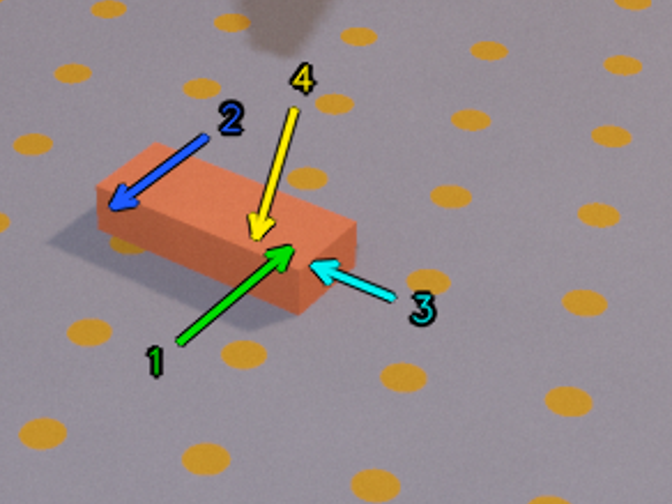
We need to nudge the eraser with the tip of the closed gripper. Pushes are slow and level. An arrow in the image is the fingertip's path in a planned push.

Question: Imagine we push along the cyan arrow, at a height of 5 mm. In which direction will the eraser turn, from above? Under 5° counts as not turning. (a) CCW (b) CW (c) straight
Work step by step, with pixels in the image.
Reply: The push goes from (391, 297) to (315, 265).
In the image, it goes mostly left.
The center of mass is at (224, 225).
The push's line passes through the center of mass.
Pushing left, through the center of mass, slides it with almost no turn.
Answer: c
